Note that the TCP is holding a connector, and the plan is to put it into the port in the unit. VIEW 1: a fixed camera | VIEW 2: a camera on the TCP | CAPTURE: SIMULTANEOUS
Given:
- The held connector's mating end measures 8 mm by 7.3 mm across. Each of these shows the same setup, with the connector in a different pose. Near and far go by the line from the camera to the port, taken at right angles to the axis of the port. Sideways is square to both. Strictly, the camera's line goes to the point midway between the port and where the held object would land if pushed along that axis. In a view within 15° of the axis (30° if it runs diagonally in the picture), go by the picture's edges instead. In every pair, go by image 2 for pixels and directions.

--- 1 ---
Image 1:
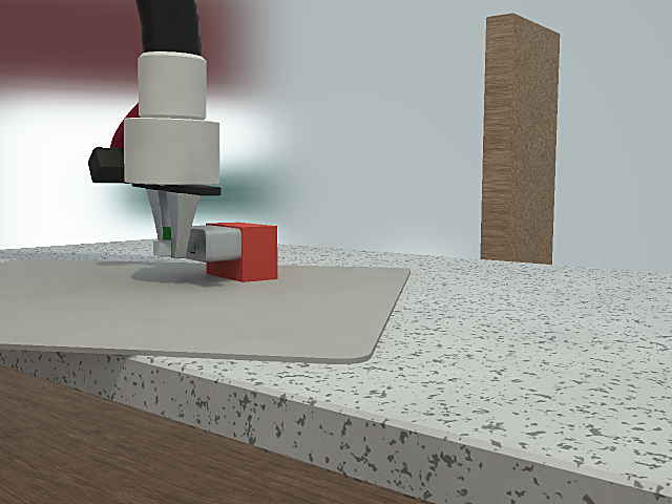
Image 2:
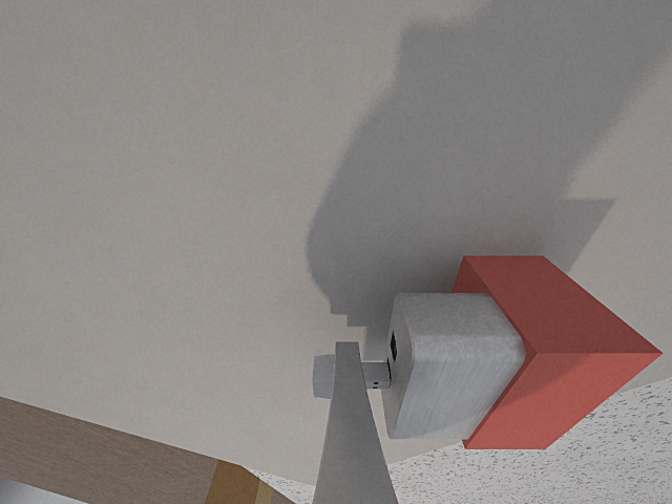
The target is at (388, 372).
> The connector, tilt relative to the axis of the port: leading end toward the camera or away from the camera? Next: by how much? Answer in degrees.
0 deg
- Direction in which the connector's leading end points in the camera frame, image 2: [1.00, 0.00, 0.00]

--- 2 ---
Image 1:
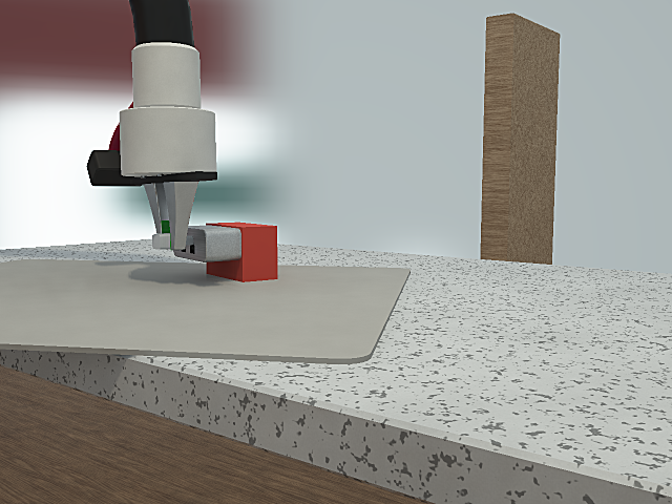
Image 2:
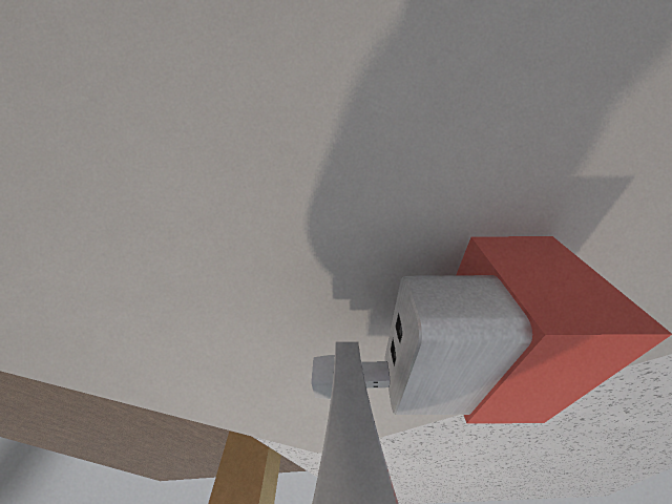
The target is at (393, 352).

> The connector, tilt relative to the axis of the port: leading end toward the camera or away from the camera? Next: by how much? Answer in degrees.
3 deg toward
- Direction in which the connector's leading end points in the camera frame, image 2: [1.00, -0.05, -0.04]
